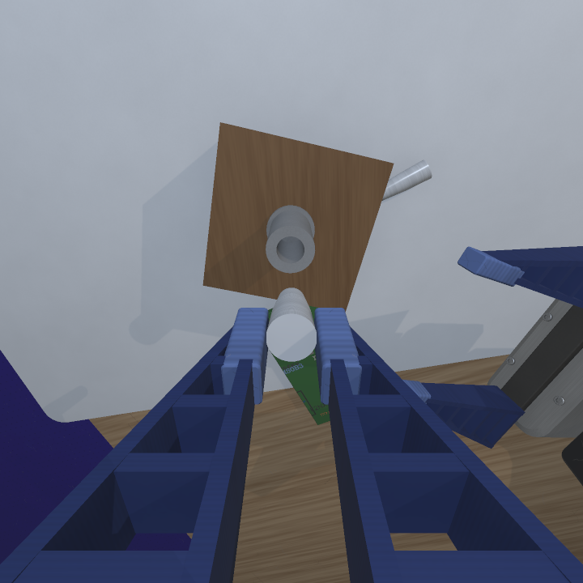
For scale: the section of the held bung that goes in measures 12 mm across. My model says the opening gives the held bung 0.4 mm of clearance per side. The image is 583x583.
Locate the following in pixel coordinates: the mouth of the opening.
(290, 250)
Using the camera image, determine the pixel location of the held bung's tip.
(291, 300)
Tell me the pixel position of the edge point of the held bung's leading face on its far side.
(291, 313)
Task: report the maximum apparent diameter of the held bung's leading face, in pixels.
27
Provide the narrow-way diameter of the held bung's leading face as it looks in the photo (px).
26
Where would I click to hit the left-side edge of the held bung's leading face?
(277, 300)
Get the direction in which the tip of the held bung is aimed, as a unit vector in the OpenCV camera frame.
[0.00, -0.26, 0.97]
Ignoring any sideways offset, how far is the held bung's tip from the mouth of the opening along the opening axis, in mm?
40.5 mm
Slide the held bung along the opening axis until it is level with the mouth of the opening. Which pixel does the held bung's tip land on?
(291, 260)
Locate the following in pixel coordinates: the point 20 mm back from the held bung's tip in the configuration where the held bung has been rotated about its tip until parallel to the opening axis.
(291, 332)
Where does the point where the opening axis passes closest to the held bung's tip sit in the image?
(290, 287)
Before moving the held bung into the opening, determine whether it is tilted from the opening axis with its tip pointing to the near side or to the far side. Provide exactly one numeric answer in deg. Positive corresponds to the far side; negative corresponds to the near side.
11
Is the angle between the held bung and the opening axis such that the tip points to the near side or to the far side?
far side
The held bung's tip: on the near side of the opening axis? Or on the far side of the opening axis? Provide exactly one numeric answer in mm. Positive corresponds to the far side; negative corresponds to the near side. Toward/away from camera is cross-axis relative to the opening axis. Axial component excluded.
5.0
